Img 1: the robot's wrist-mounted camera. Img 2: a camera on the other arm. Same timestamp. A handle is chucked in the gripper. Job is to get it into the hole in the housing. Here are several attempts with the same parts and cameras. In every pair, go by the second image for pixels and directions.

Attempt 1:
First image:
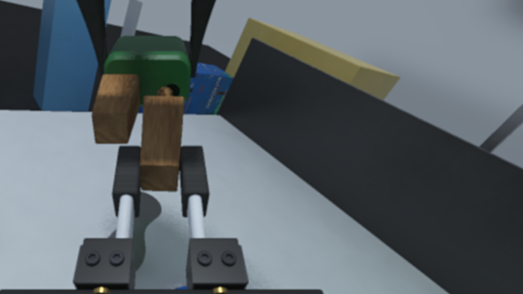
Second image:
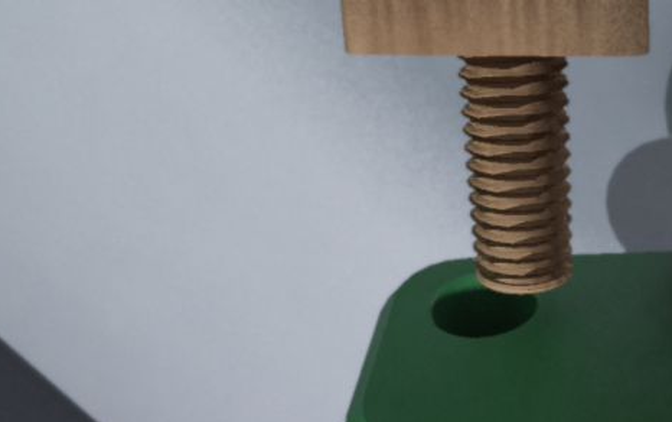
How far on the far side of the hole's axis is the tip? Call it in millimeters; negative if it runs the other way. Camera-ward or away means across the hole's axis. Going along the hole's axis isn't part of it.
-0.9
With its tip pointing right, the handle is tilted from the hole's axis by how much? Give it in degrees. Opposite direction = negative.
-4
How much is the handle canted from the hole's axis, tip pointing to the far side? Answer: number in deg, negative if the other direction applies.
-10
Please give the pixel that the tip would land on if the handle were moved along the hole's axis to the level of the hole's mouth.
(527, 302)

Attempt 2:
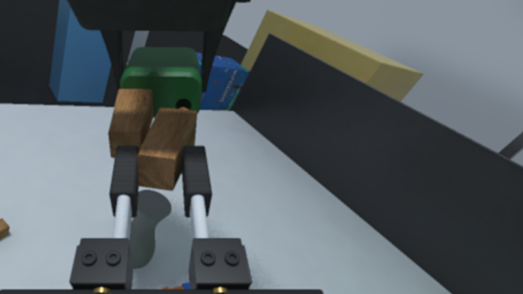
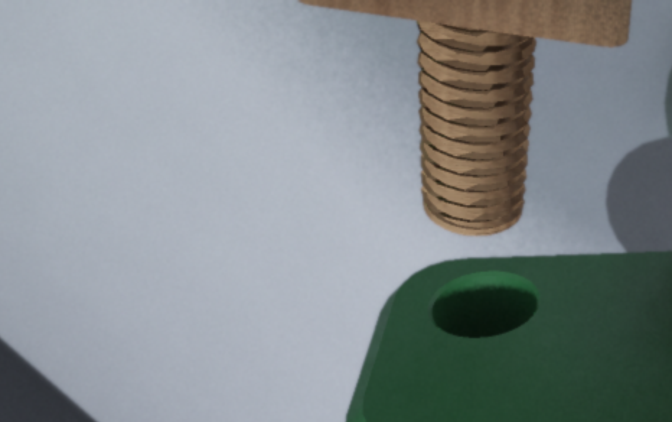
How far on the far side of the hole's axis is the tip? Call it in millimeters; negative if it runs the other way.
1.5
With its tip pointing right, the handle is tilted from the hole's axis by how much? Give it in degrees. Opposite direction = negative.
-9
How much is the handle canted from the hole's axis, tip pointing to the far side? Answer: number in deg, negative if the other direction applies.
7
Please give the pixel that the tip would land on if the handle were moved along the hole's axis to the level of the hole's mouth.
(487, 294)

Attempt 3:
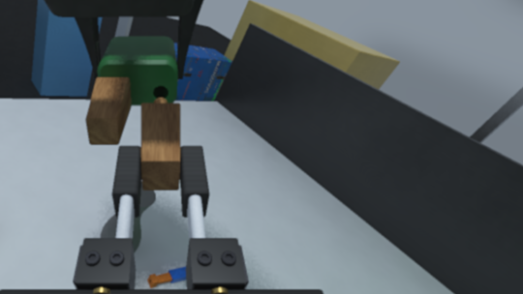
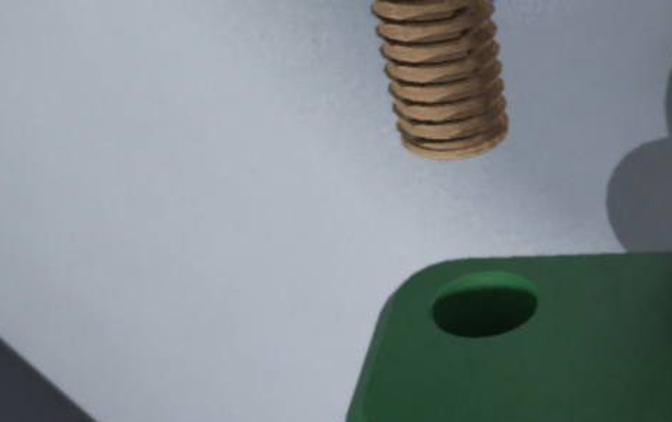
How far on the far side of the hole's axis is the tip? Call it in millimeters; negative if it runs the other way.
0.0
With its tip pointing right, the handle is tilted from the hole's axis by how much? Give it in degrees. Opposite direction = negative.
0
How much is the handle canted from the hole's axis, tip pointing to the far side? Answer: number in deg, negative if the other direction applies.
0
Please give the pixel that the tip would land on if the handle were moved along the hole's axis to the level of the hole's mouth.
(484, 303)

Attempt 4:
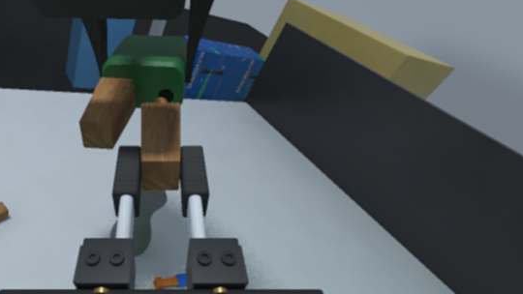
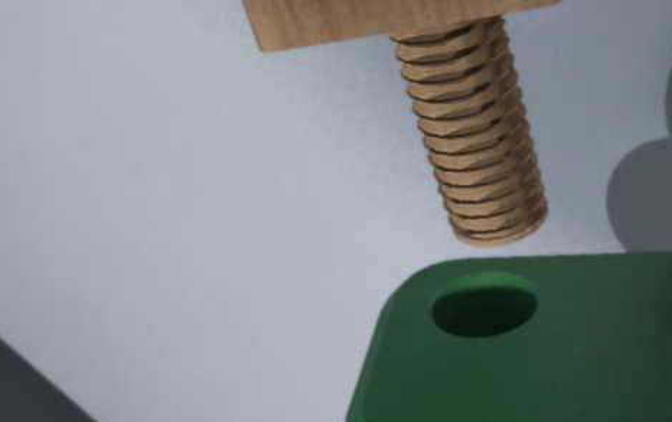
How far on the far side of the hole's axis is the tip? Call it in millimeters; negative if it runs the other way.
1.3
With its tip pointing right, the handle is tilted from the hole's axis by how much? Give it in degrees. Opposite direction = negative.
7
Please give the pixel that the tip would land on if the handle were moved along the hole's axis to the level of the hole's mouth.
(511, 292)

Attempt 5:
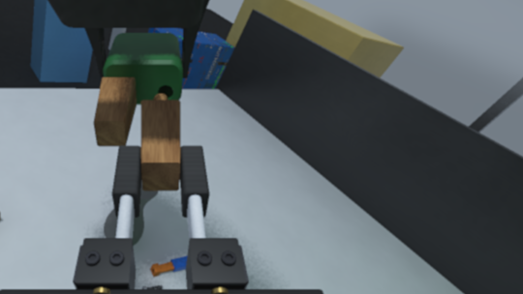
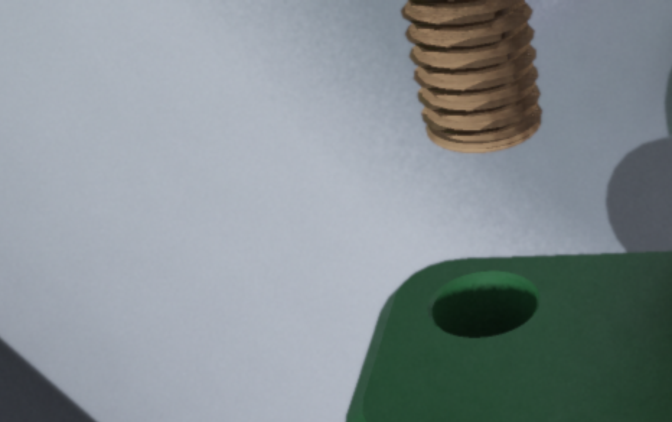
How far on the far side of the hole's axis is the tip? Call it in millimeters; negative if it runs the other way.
-5.2
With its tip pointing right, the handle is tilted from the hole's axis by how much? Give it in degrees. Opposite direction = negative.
0
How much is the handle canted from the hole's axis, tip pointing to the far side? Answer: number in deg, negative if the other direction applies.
0
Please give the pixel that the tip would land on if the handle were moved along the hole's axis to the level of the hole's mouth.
(514, 329)

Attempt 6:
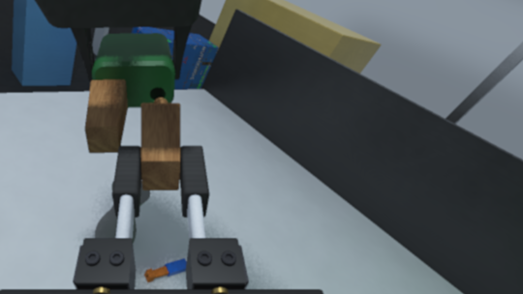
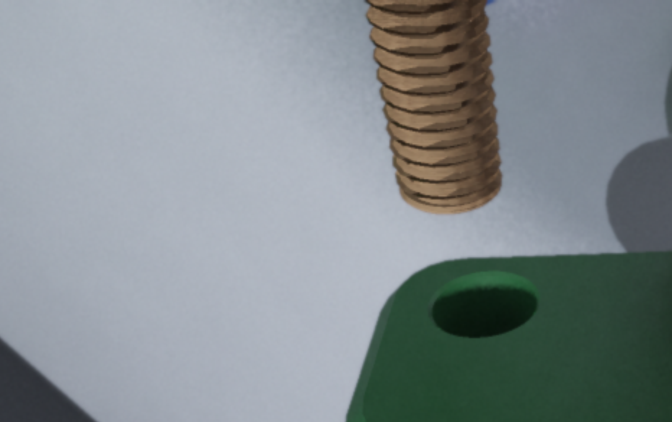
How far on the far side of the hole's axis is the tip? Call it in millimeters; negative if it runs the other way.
1.0
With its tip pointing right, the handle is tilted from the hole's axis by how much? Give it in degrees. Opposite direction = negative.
-2
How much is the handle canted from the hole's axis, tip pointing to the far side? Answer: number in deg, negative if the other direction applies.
3
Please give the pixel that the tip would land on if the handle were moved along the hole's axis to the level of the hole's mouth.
(471, 299)
